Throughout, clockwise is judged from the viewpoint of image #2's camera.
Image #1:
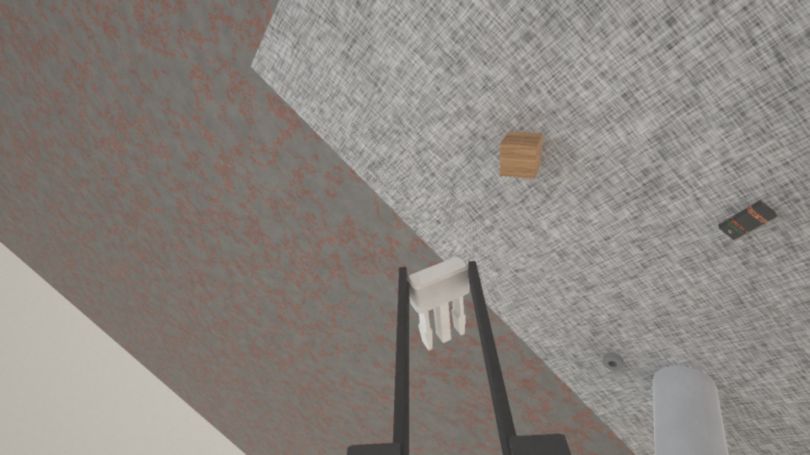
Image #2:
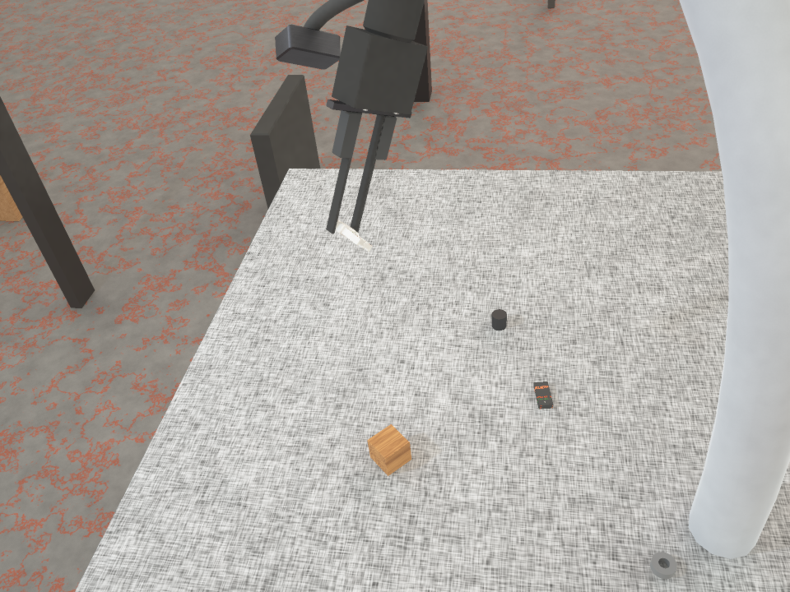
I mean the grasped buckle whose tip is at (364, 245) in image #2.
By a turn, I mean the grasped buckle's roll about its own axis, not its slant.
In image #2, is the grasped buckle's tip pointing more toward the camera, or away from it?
Toward
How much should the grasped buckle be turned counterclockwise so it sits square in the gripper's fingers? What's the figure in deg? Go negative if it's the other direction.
25
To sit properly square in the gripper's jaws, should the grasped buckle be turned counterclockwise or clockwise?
Counterclockwise
